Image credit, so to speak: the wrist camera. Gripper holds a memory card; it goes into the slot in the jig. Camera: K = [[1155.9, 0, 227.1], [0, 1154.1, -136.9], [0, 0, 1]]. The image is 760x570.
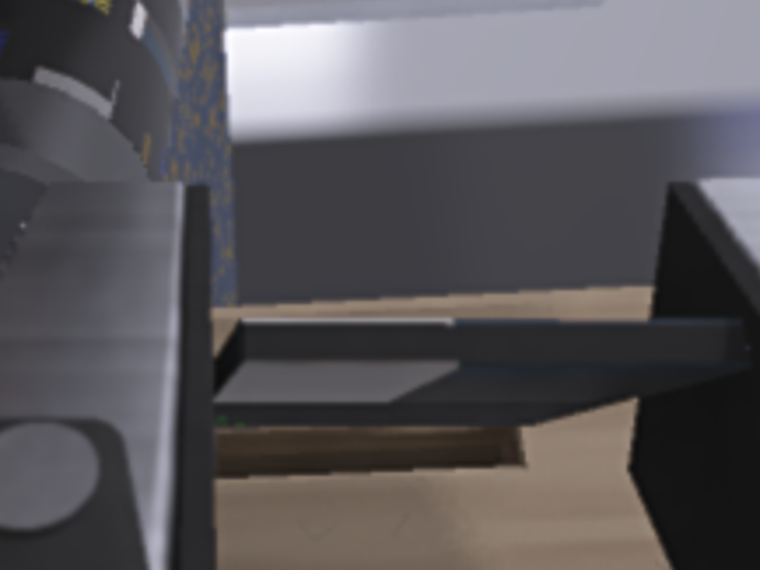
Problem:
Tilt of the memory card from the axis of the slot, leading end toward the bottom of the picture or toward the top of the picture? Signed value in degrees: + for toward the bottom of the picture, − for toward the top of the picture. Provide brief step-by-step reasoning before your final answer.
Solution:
Leading end at (363, 410)
30 mm back along its center line: (488, 348)
If it were straight, that would be at (367, 293)
The difference has a component of 54.8 px toward the bottom of the picture
At about 21.91 px/mm, that's 54.8 / 21.91 = 2.5 mm
Its back end leans asin(2.5 / 30) = 5° that way, so its leading end points toward the top of the picture
Answer: -5
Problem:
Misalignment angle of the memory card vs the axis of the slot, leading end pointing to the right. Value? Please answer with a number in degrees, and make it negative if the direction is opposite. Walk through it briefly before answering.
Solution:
Leading end at (363, 410)
30 mm back along its center line: (488, 348)
If it were straight, that would be at (367, 293)
The difference has a component of 116.0 px to the right
At about 21.08 px/mm, that's 116.0 / 21.08 = 5.5 mm
Its back end leans asin(5.5 / 30) = 11° that way, so its leading end points to the left
Answer: -11
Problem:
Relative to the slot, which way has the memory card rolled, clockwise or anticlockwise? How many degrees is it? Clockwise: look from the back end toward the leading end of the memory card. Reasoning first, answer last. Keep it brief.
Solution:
Across its leading end, its midline runs from (362, 393) to (364, 427)
Matched to the slot, that would run from (361, 393) to (364, 427)
So it's rolled about 1° clockwise
Answer: clockwise, 1 degree
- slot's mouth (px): (361, 449)
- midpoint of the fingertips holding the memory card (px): (428, 332)
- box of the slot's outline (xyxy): [206, 419, 522, 479]
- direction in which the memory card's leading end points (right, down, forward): [-0.10, 0.50, 0.86]
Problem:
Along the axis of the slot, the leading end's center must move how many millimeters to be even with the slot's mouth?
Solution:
Hard to tell when looking along the axis: about 12 to 24 mm. A look from the side would settle it.
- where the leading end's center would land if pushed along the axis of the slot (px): (361, 449)
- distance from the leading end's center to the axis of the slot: 0.0 mm
